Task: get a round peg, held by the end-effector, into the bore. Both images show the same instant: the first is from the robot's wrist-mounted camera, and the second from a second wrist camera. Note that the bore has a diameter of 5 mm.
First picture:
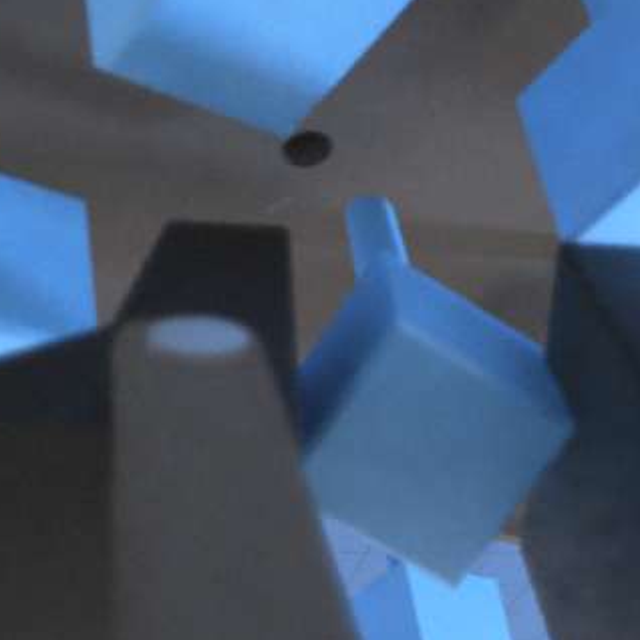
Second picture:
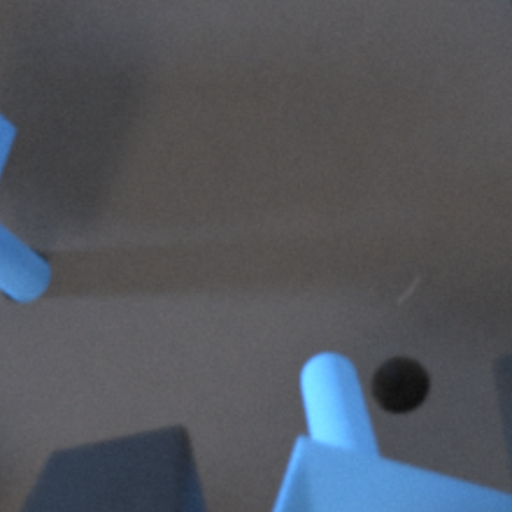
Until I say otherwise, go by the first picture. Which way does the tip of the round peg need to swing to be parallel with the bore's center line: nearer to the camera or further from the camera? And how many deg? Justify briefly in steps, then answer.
If it were straight, the round peg would be seen about 51° from end-on
It's seen about 16° from end-on
Its tail end leans 51 - 16 = 35° nearer to the camera, so its tip points further from the camera
So: nearer, 35°
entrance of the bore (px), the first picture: (306, 149)
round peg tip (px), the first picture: (369, 216)
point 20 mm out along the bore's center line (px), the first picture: (342, 317)
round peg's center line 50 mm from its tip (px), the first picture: (422, 440)
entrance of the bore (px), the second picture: (400, 385)
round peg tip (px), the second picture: (329, 379)
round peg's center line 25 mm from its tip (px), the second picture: (353, 486)
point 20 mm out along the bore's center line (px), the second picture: (351, 320)
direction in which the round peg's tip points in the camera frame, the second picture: [-0.01, -0.35, 0.94]
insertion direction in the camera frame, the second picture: [0.27, 0.17, 0.95]
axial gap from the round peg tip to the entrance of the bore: 9.5 mm
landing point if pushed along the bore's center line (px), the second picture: (353, 406)
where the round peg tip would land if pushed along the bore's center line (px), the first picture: (351, 140)
